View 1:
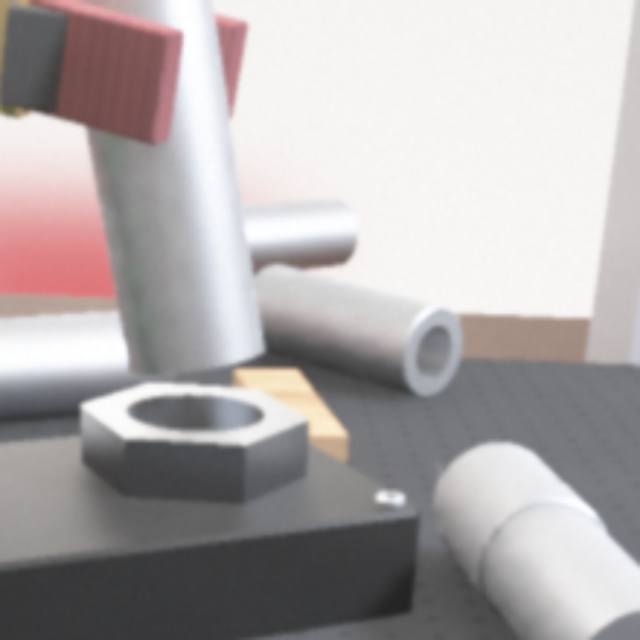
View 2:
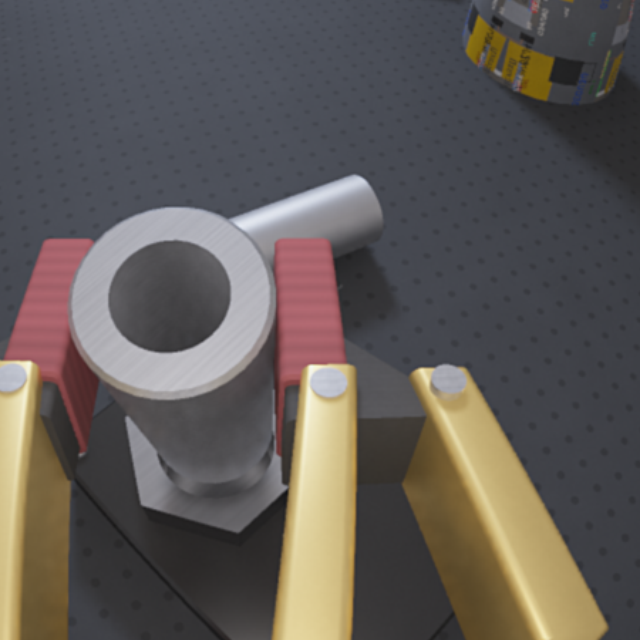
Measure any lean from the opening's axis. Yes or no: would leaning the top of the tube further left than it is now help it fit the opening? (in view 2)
no

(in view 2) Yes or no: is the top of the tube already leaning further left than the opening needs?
yes

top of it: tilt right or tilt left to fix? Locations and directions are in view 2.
right

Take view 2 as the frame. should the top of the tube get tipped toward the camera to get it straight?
no
